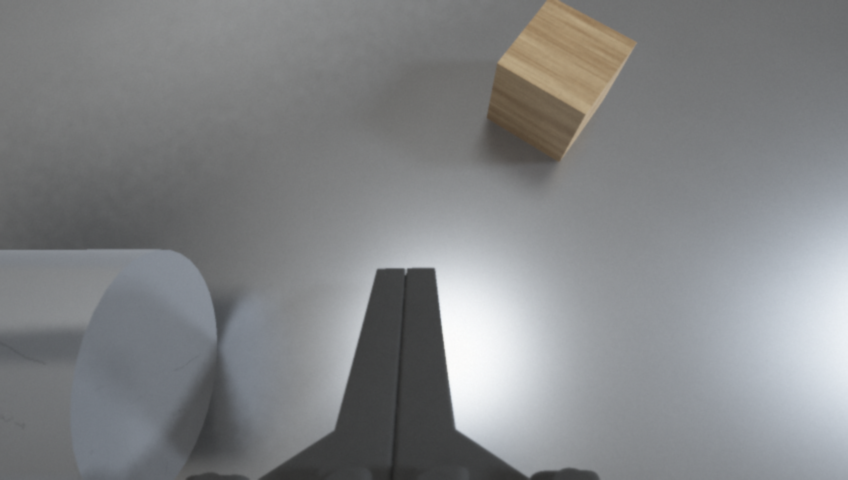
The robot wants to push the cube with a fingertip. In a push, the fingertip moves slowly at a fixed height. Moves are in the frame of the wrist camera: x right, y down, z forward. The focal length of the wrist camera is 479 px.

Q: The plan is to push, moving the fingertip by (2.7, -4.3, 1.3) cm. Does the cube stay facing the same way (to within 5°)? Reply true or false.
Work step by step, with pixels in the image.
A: The push goes from (406, 289) to (521, 103).
In the image, it goes mostly up.
The center of mass is at (555, 83). Projected to the push's height, it's at (550, 94).
The push's line passes left of the center of mass.
Pushing up, left of the center of mass, turns it clockwise.
Answer: false

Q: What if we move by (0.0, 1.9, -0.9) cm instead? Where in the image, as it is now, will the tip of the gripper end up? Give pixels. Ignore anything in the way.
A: (405, 390)
